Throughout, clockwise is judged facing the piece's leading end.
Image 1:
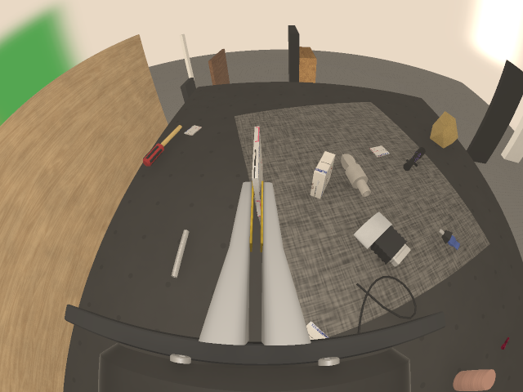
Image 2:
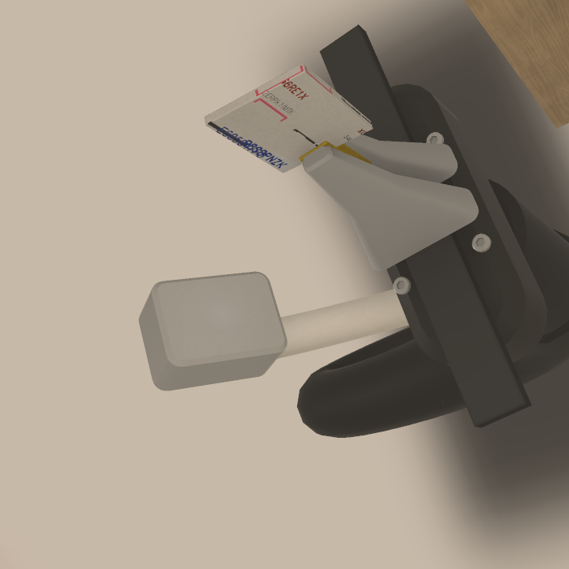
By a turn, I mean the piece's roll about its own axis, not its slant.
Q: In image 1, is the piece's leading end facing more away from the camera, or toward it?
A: away
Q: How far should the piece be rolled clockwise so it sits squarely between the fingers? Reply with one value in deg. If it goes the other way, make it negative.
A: -5.4
